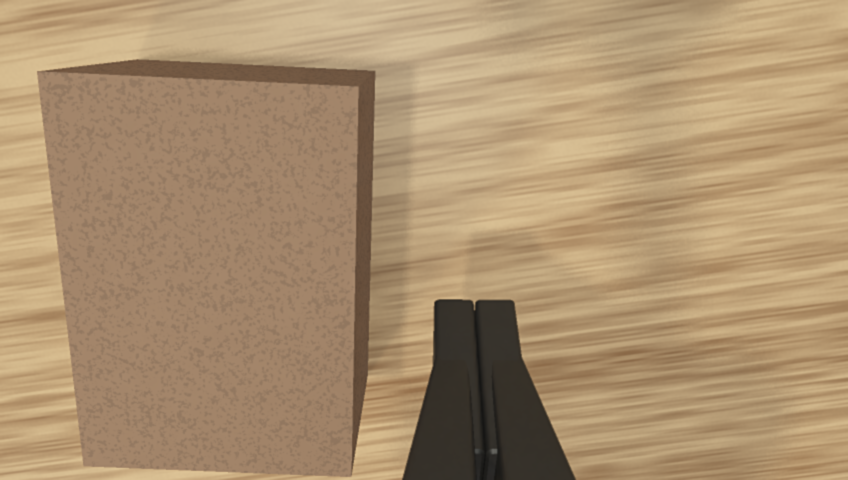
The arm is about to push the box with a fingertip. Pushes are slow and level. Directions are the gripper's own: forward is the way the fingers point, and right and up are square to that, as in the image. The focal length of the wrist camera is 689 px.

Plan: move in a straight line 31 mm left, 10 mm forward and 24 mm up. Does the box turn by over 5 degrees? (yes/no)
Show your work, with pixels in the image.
The push goes from (472, 331) to (313, 208).
In the image, it goes mostly left.
The center of mass is at (238, 256). Projected to the push's height, it's at (214, 285).
The push's line passes above the center of mass.
Pushing left, above the center of mass, turns it counterclockwise.
Answer: yes
